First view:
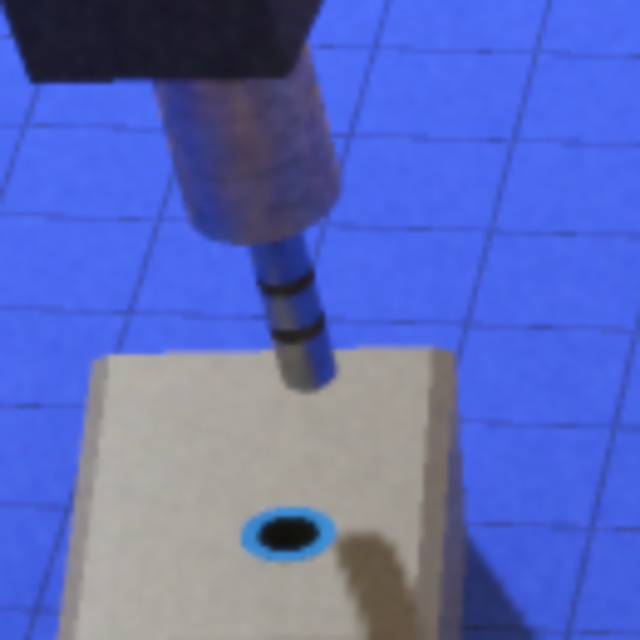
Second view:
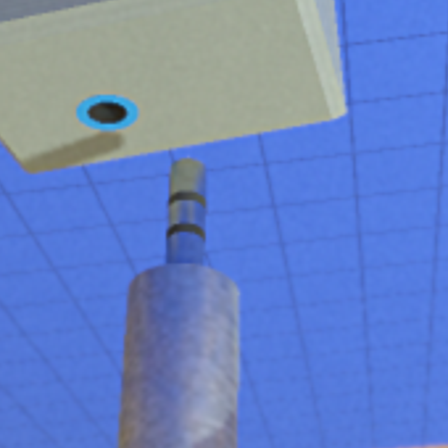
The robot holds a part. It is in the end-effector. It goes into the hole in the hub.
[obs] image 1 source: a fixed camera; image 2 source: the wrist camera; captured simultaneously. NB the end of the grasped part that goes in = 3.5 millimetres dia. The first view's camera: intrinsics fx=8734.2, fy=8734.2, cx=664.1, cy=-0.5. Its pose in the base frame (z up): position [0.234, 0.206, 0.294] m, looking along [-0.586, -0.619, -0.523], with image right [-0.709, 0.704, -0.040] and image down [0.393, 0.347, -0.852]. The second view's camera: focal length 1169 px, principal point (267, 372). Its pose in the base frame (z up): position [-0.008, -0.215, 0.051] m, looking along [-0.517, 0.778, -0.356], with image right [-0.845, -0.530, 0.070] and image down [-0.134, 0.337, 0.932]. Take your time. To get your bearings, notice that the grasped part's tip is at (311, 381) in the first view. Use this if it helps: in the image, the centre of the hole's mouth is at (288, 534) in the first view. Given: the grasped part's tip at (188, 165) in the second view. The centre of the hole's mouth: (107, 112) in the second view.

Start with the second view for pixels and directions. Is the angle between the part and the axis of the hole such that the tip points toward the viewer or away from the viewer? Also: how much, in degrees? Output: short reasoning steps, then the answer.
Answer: If it were straight, the part would be seen about 59° from end-on
It's seen about 52° from end-on
Its tail end leans 59 - 52 = 7° toward the viewer, so its tip points away from the viewer
Answer: 7° away
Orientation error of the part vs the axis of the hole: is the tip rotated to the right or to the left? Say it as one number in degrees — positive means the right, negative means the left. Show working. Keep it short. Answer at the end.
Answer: Tip at (188, 165)
20 mm back along its center line: (181, 354)
If it were straight, that would be at (199, 366)
The difference has a component of 18.5 px to the left
At about 11.71 px/mm, that's 18.5 / 11.71 = 1.6 mm
Its tail end leans asin(1.6 / 20) = 5° that way, so its tip points to the right
Answer: 5
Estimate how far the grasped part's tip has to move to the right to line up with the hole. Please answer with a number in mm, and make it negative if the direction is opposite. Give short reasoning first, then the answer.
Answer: Tip at (188, 165), hole at (107, 112)
Gap along the axis ≈ 6.4 mm
Pushed straight in, it lands at (185, 107)
Its miss has a component of 78.2 px to the right
Scale that way ≈ 10.63 px/mm
Offset = 78.2 / 10.63 = 7.4 mm
Answer: -7.4
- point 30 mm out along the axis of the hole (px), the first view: (256, 119)
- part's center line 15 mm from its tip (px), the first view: (261, 184)
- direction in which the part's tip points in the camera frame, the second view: [0.00, -0.88, 0.47]
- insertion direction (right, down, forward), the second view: [-0.07, -0.93, 0.36]
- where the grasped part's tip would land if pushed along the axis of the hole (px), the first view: (318, 466)
